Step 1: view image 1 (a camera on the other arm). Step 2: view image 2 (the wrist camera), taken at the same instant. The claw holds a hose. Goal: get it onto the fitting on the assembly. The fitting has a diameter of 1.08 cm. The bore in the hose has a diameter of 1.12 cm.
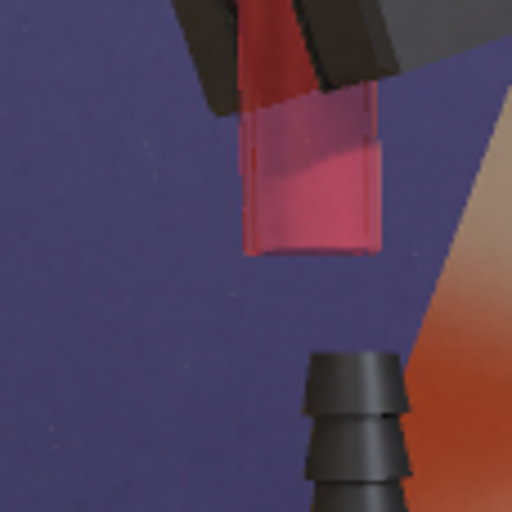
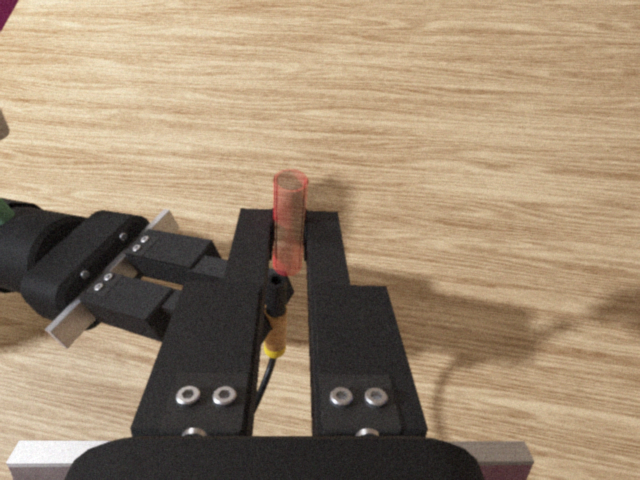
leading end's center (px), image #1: (312,253)
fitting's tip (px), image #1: (354,352)
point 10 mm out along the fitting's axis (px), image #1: (351,247)
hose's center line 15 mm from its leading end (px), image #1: (308,96)
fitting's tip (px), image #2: (276,280)
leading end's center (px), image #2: (287,265)
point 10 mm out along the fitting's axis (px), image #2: (276,267)
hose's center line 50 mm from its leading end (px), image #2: (290,185)
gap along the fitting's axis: 9.6 mm
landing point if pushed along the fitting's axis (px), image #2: (286,277)
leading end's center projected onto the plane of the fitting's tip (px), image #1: (315,353)

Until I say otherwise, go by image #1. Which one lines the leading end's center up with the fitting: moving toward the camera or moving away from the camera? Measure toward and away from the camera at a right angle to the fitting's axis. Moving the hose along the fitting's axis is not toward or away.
toward

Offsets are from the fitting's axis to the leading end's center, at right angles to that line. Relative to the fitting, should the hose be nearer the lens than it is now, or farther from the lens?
Nearer

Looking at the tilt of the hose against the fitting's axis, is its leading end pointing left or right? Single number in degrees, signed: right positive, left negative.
0

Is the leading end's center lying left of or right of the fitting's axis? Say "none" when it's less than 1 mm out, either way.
left

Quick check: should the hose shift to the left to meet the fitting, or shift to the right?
It should shift to the right.
